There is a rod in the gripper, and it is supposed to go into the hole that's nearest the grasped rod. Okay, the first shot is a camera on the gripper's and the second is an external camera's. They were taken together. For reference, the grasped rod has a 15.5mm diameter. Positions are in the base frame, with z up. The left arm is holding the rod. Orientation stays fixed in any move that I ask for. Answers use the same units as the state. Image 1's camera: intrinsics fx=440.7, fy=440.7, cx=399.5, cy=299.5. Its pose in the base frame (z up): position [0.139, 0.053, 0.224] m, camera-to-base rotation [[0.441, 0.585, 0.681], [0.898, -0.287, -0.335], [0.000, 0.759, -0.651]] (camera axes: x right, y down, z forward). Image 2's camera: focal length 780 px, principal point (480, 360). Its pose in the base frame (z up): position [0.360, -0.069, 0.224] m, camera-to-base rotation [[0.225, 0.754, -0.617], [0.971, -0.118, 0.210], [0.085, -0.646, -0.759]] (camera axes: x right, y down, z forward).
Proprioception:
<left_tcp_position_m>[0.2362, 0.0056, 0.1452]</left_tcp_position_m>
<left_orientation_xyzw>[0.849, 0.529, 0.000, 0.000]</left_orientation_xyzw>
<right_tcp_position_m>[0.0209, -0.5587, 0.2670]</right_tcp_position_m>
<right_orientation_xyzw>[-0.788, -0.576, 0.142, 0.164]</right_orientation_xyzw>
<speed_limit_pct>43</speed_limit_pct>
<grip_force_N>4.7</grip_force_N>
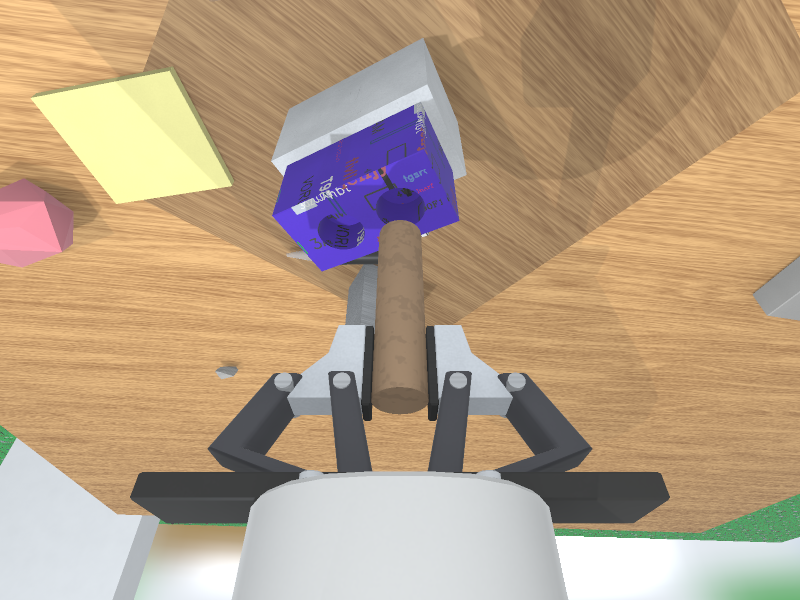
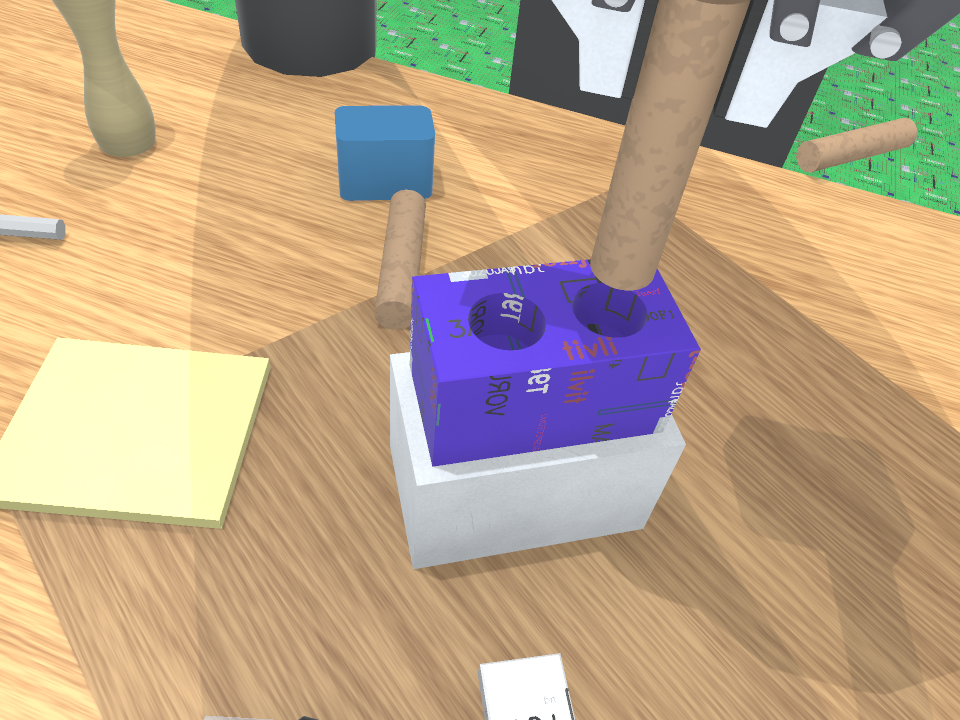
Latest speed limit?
43%
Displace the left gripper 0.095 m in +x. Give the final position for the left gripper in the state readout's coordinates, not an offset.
[0.3312, 0.0056, 0.1452]
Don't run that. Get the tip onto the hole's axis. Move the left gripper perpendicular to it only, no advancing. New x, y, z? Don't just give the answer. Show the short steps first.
Now at [0.2362, 0.0056, 0.1452]
Move by [-0.0008, 0.0005, 0.0000]
x: 0.2362 - 0.0008 = 0.2354
y: 0.0056 + 0.0005 = 0.0061
z: 0.1452 + 0.0000 = 0.1452
Answer: [0.2354, 0.0061, 0.1452]
